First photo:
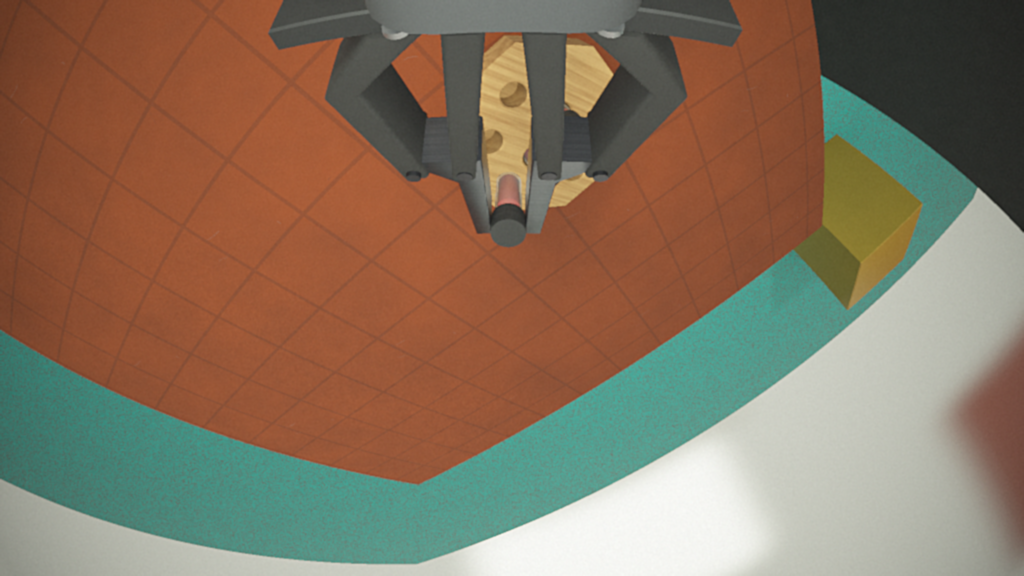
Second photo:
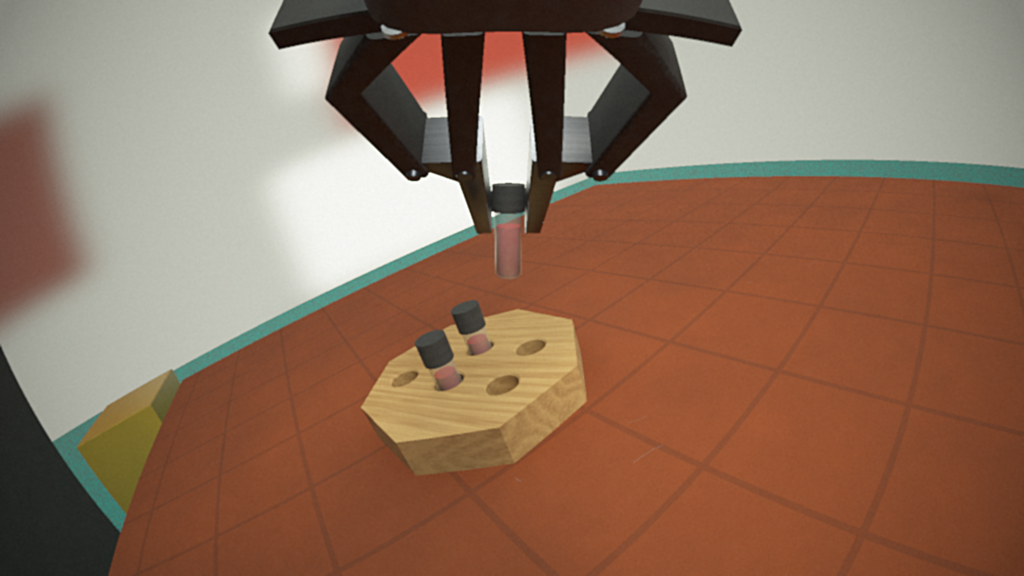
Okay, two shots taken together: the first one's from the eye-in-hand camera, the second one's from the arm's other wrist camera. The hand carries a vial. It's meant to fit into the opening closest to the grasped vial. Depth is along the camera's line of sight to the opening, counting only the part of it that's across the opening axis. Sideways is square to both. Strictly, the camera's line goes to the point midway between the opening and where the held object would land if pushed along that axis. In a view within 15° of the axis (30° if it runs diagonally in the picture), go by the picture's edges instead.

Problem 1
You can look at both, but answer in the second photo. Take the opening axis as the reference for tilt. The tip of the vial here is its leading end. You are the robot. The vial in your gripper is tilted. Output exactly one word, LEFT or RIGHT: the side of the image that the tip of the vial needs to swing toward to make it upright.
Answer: RIGHT

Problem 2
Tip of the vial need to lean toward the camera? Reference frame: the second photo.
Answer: Yes

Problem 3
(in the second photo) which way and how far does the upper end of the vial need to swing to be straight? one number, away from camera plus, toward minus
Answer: +3°

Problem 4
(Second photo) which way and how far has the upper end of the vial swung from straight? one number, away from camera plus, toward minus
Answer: -3°

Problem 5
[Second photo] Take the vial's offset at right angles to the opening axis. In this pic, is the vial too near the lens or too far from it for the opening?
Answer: Too far

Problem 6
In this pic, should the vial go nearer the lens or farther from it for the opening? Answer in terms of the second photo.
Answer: Nearer

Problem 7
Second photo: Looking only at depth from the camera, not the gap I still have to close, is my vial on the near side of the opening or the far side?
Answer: It's on the far side.
